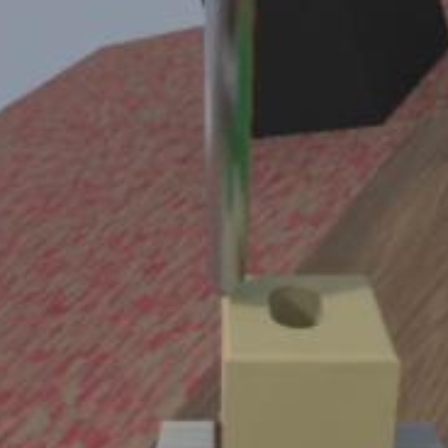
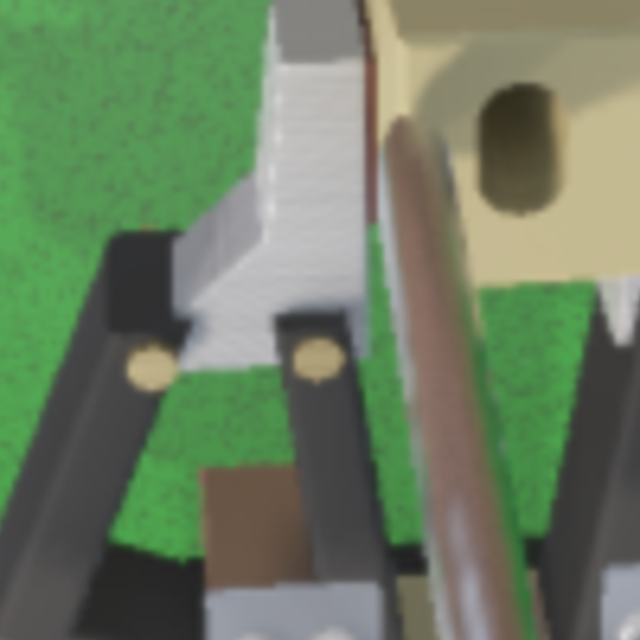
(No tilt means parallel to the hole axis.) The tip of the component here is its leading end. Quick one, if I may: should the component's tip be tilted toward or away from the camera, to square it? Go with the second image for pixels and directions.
Away

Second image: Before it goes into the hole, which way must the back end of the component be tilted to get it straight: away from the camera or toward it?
The back end must be tilted 12° toward the camera.

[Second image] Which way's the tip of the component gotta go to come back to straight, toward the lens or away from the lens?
Away

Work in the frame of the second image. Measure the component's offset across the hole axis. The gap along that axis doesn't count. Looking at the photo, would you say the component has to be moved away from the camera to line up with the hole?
Yes

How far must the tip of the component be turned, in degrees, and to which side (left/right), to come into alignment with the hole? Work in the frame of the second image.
3 degrees, left

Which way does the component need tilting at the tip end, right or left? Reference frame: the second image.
Left

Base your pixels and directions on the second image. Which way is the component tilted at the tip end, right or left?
Right

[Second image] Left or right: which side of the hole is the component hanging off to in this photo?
left

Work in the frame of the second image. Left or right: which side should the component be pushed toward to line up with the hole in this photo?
right

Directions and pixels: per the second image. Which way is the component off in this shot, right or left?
It's off to the left.
